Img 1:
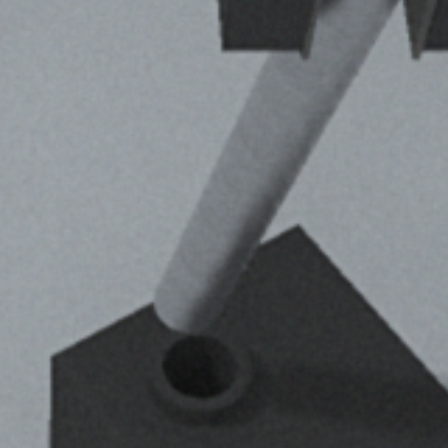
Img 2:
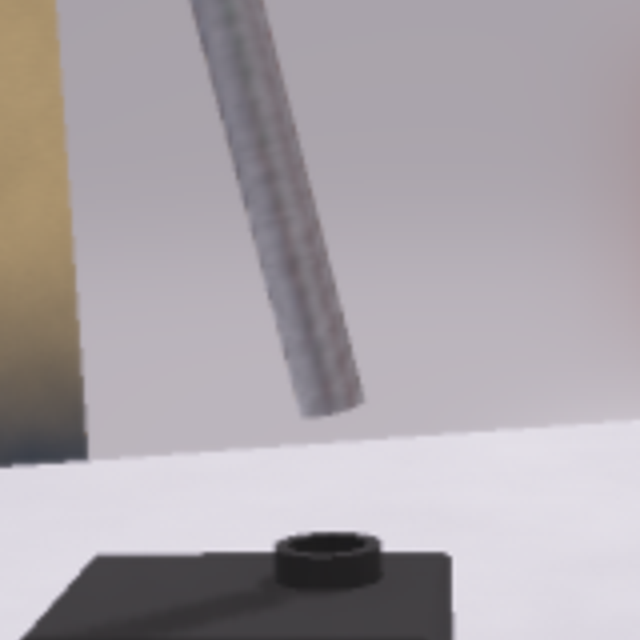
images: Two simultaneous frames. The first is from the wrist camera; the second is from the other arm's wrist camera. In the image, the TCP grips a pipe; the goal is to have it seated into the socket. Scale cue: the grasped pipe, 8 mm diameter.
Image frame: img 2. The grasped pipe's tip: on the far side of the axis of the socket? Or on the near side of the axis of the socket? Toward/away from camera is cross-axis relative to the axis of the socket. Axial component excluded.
Far side
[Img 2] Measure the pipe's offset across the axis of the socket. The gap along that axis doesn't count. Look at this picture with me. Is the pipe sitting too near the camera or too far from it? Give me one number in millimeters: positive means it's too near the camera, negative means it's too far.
-2.8 mm
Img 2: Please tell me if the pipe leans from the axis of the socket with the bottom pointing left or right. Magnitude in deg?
13° right
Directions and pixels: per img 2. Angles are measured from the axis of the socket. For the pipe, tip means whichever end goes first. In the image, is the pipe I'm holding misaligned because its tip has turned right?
Yes
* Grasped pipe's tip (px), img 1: (186, 301)
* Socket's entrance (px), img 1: (200, 366)
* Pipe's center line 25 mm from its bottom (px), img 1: (238, 204)
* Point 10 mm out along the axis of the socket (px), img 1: (207, 322)
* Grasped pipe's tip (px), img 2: (332, 408)
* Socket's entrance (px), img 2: (327, 544)
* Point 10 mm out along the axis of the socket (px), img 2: (324, 461)
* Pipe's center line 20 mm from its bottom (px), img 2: (289, 242)
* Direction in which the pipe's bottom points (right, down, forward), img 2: [0.23, 0.92, 0.30]
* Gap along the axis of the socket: 15.8 mm
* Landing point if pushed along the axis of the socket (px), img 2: (337, 538)
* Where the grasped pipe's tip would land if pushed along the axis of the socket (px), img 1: (177, 372)
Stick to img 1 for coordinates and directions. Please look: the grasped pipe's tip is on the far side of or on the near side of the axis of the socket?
Near side
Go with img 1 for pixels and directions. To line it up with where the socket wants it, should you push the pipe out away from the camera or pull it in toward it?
Push out
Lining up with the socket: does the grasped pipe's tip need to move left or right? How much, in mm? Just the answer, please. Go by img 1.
2.7 mm right
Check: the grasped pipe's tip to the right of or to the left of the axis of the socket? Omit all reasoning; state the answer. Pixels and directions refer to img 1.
Left
